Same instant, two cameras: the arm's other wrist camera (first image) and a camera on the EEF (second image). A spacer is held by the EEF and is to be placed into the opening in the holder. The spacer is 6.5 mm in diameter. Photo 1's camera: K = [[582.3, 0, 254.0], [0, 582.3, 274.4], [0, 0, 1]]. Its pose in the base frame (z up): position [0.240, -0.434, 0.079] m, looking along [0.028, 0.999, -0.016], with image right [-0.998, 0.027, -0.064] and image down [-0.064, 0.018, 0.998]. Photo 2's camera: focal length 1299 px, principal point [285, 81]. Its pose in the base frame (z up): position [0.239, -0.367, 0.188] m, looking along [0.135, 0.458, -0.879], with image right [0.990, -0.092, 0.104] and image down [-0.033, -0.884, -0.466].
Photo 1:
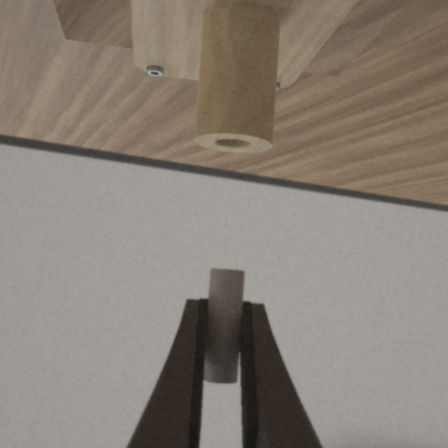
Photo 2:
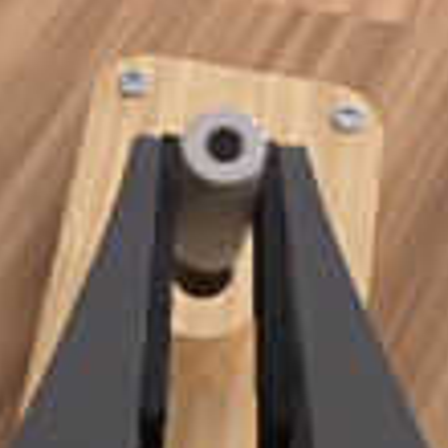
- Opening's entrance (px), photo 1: [233, 143]
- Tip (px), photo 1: [227, 269]
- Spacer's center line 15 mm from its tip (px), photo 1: [222, 349]
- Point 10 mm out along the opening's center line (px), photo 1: [230, 193]
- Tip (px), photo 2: [209, 237]
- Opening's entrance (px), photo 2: [202, 268]
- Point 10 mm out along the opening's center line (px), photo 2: [206, 235]
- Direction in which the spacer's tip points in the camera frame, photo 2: [-0.11, 0.45, 0.89]
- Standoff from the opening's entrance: 25.3 mm
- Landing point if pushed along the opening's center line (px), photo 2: [197, 321]
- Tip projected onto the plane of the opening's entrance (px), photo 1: [236, 136]
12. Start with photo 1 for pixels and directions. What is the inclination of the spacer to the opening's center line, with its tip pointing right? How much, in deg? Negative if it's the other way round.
0.2
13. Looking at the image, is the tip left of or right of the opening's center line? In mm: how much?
0.4 mm right
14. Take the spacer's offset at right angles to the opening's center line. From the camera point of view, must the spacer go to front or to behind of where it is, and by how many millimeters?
To behind, 6.0 mm
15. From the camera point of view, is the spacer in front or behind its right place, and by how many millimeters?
In front, 6.0 mm
